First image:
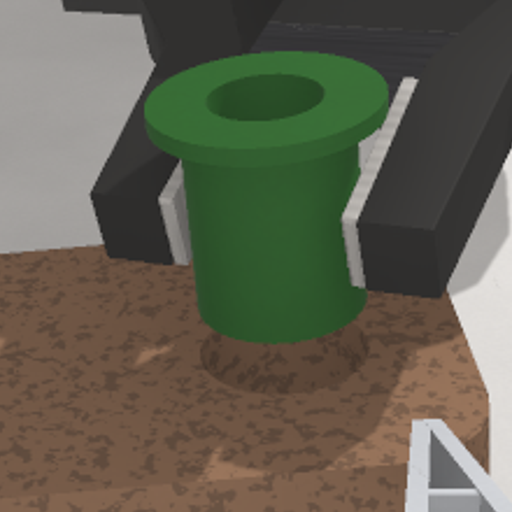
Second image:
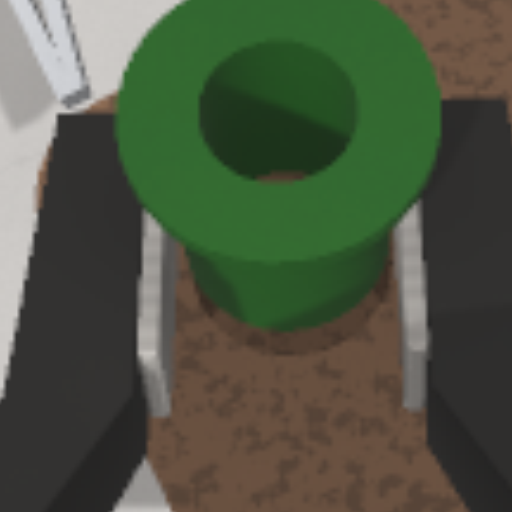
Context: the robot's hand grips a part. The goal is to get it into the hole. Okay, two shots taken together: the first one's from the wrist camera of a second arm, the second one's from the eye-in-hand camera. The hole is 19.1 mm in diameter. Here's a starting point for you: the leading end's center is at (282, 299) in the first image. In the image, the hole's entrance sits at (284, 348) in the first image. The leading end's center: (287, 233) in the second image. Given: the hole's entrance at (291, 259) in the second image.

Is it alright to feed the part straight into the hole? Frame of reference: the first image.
Yes. It's lined up and straight, so guide it straight in.
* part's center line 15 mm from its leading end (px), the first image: (271, 177)
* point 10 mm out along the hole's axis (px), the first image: (279, 270)
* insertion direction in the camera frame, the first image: [0.09, 0.89, 0.45]
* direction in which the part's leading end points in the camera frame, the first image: [0.11, 0.88, 0.46]
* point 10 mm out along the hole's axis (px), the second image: (287, 219)
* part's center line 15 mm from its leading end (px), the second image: (281, 162)
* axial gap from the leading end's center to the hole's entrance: 0.65 cm
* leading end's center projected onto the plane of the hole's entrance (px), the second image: (289, 259)
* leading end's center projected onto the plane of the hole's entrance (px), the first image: (285, 349)
